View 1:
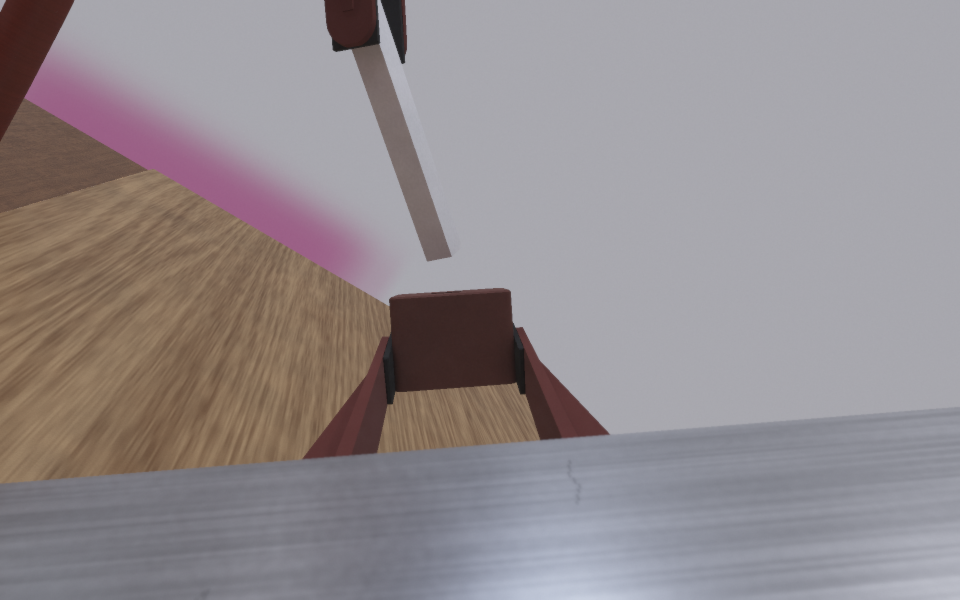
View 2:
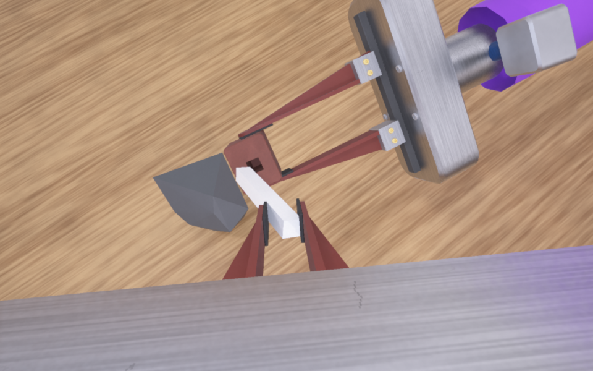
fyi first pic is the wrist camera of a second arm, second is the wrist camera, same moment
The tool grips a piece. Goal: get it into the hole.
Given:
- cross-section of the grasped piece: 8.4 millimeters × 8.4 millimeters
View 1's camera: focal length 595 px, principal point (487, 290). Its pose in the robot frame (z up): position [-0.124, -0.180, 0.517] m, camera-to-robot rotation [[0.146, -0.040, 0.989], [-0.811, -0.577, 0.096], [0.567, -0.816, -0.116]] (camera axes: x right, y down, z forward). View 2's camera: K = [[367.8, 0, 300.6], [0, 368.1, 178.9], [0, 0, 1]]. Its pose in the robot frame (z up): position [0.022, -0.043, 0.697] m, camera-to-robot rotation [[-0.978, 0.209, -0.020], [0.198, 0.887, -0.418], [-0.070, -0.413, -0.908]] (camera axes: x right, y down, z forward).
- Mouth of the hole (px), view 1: (446, 292)
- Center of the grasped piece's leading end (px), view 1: (444, 254)
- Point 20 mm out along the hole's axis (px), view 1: (441, 223)
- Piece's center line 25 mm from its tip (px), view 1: (417, 173)
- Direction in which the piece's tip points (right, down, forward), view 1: [0.29, 0.90, 0.32]
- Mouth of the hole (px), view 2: (254, 165)
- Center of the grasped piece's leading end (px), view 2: (242, 173)
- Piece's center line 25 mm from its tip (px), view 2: (255, 188)
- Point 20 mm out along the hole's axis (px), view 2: (253, 172)
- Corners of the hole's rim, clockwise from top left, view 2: (245, 162), (258, 157), (263, 169), (251, 174)
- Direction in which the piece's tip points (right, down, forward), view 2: [-0.42, -0.33, 0.85]
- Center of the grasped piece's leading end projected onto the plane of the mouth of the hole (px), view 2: (244, 170)
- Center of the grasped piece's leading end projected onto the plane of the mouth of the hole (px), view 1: (447, 291)
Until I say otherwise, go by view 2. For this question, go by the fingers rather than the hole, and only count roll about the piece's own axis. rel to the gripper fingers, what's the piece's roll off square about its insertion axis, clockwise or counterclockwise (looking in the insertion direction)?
clockwise
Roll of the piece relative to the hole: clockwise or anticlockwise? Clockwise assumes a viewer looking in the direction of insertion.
Clockwise
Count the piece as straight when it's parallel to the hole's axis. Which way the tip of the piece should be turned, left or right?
It should be turned to the right.
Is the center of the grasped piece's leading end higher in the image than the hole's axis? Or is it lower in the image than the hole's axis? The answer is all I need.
Lower
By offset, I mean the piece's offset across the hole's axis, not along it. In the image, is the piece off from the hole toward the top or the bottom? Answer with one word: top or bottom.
bottom
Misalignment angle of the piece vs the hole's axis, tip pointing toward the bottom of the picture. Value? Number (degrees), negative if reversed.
-7
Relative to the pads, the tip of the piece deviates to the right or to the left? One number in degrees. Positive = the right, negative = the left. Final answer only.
-20
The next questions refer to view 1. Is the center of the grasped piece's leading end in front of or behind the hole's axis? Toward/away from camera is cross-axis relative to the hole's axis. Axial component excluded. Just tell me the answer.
Behind
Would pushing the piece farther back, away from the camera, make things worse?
Yes
